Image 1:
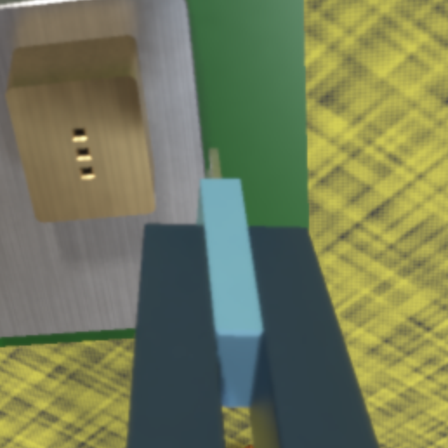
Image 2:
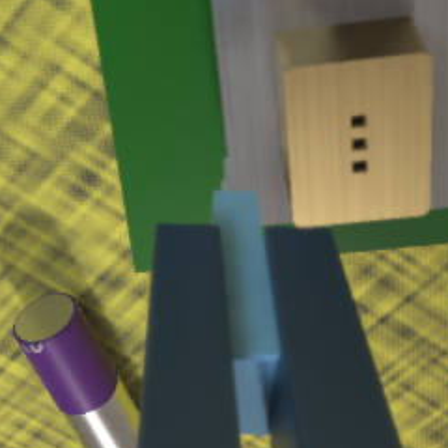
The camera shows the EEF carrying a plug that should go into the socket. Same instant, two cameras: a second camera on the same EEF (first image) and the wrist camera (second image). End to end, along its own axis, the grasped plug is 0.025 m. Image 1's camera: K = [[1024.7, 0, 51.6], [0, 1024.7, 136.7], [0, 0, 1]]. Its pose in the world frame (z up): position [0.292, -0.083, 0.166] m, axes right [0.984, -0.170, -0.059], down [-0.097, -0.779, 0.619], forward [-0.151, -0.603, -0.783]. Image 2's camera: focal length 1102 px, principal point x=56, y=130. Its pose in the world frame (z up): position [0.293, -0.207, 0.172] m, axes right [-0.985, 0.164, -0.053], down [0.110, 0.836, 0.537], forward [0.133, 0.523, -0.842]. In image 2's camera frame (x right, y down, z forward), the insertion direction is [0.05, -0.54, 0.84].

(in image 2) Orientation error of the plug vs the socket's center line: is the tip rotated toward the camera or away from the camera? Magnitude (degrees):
toward, 3°
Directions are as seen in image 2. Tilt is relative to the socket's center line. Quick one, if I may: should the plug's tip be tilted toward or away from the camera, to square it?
Away
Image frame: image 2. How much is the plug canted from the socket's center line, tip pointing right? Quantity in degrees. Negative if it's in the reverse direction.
1
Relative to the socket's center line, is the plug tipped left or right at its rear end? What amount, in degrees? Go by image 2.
left, 1°
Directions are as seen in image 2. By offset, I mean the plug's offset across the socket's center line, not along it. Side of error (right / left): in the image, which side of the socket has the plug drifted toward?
Left
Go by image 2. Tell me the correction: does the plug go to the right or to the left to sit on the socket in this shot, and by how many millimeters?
To the right, 12.5 millimeters
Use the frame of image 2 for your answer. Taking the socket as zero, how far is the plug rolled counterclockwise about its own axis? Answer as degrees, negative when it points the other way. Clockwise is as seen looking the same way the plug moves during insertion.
-9
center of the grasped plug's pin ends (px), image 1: x=211, y=172
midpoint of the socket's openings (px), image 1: x=83, y=153
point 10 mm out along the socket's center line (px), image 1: x=79, y=220
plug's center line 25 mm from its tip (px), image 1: x=234, y=369
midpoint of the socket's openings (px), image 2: x=359, y=144
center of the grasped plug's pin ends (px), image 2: x=225, y=183
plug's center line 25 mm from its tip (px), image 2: x=249, y=396
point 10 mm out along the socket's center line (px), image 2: x=380, y=208
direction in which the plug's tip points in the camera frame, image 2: [0.06, -0.58, 0.81]
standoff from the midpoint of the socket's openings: 4.4 mm
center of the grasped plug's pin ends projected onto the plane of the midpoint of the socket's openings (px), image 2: x=222, y=156
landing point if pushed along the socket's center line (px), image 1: x=208, y=144
